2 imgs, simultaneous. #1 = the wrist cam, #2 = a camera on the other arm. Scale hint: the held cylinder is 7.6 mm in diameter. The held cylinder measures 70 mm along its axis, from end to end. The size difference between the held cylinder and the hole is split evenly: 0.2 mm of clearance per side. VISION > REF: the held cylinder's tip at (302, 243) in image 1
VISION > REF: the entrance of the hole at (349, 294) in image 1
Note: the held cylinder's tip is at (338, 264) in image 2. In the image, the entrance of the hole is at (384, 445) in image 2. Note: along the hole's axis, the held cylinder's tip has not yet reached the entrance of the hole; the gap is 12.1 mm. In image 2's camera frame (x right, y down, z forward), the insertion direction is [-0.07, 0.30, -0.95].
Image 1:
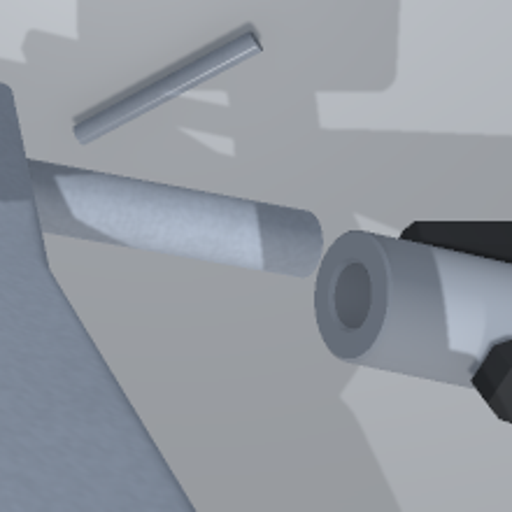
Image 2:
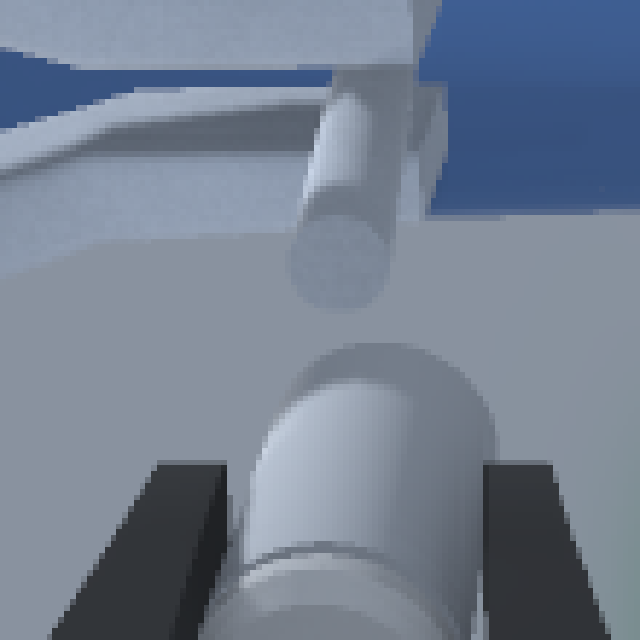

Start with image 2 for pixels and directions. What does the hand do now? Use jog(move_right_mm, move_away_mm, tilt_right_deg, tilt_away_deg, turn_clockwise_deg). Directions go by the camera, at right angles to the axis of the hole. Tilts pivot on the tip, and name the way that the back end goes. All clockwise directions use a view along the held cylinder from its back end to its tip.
jog(6.8, 7.3, 3, -1, 0)
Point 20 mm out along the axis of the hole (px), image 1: (198, 262)
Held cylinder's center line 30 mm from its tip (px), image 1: (58, 199)
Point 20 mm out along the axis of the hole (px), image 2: (410, 336)
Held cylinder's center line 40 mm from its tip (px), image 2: (368, 106)
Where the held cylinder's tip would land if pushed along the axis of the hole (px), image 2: (317, 326)
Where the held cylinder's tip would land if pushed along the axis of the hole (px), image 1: (398, 264)

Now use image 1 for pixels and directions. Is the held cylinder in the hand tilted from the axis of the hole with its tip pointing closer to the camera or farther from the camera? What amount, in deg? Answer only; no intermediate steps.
Farther, 2°
